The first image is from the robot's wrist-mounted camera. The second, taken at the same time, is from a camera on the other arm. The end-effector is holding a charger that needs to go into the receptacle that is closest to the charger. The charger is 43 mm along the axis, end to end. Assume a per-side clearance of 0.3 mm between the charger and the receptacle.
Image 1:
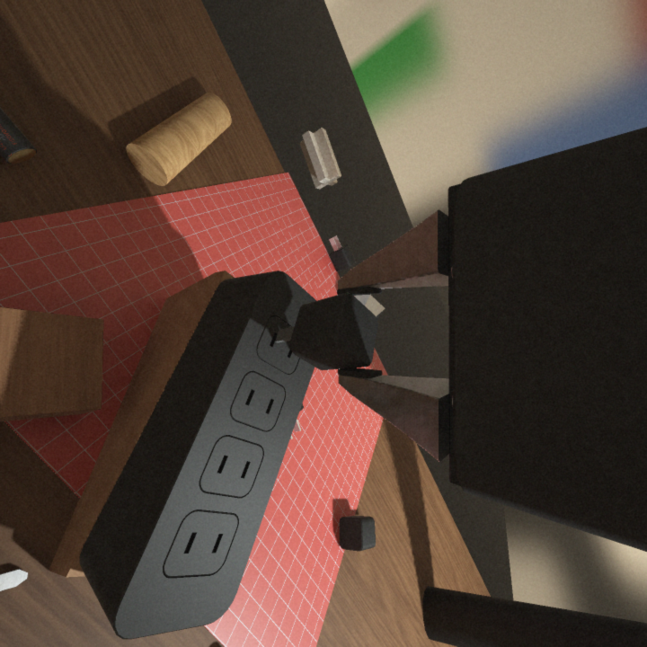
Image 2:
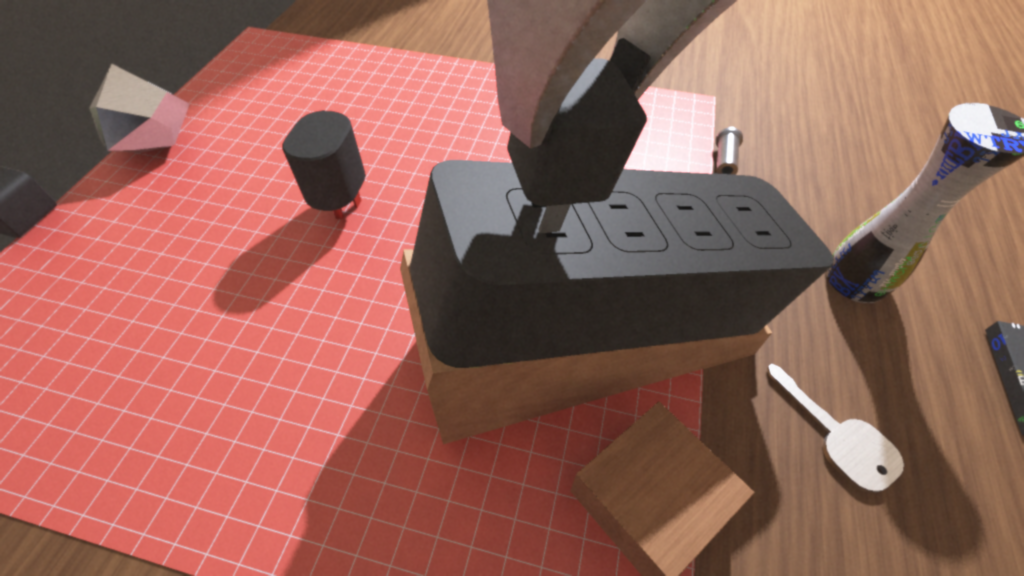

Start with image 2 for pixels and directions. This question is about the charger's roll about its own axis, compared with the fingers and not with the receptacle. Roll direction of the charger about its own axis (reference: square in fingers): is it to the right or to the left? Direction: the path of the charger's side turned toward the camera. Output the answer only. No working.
left
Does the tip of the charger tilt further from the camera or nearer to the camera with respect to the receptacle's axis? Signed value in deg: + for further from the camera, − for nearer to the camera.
8.3
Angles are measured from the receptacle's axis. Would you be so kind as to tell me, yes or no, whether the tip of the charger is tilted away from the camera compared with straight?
Yes
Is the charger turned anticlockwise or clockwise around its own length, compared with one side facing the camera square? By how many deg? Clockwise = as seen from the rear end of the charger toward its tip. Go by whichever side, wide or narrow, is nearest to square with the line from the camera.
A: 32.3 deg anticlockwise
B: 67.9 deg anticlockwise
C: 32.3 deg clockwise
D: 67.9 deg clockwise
A
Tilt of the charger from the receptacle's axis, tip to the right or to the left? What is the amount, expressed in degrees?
3.2 deg right
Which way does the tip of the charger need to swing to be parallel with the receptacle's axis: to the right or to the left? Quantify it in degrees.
3.2 deg left
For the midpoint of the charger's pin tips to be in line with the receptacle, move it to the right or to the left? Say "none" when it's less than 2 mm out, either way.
right
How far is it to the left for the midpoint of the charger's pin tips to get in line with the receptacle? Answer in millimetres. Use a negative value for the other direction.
-2
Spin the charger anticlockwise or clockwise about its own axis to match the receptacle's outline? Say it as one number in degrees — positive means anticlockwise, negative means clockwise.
0.2
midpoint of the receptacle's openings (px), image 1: (282, 345)
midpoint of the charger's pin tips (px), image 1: (287, 342)
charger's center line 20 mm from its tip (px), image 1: (316, 337)
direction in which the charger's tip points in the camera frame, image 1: [-0.74, 0.16, 0.65]
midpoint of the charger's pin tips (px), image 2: (542, 214)
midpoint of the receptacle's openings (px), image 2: (549, 219)
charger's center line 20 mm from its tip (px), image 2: (560, 164)
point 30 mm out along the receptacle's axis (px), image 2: (588, 135)
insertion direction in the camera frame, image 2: [-0.29, 0.63, 0.72]
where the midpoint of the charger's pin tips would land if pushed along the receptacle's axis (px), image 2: (541, 217)
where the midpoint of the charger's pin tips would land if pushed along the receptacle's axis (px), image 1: (285, 342)
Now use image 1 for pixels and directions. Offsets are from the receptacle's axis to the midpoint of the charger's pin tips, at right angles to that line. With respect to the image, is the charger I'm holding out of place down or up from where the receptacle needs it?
up
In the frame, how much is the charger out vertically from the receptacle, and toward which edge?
2 mm, toward the top edge
